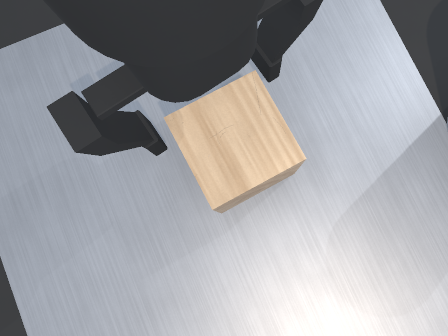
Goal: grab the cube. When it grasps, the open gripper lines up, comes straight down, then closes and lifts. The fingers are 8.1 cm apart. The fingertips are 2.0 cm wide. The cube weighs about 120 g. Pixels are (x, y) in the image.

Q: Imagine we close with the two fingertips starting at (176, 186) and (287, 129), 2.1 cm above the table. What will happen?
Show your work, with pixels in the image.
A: Way in: clear.
The fingers overlap it by 3.7 cm from their tips.
Width at the pads: 5.7 cm
Once gripped, the pads press on it head-on.
Weight: about 120 g
Center of mass: (236, 149), 0.2 cm horizontally from the middle of where it's gripped
The pads can hold that.
Answer: It's held firmly, and lifts cleanly.
